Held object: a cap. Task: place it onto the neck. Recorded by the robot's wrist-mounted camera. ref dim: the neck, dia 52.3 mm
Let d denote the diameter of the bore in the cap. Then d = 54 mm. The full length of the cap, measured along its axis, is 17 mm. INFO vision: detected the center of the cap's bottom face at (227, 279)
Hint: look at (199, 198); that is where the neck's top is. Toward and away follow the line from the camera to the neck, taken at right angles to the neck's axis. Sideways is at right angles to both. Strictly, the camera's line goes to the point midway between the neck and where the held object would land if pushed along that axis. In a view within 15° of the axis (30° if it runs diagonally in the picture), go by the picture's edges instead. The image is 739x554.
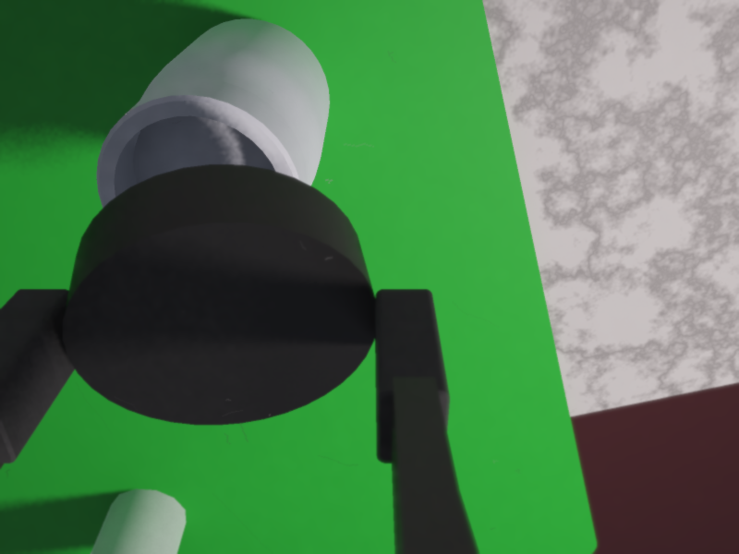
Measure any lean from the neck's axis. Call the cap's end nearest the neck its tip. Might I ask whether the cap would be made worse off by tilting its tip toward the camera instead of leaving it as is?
Yes
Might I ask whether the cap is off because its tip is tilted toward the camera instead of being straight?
Yes
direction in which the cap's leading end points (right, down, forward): [-0.19, -0.70, 0.69]
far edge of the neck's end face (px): (168, 271)
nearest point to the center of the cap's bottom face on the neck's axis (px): (162, 267)
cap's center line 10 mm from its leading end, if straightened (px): (217, 306)
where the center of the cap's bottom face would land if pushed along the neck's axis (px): (252, 209)
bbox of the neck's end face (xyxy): [99, 101, 297, 280]
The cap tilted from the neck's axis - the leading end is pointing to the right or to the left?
left
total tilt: 17 degrees
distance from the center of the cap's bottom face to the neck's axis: 14 mm
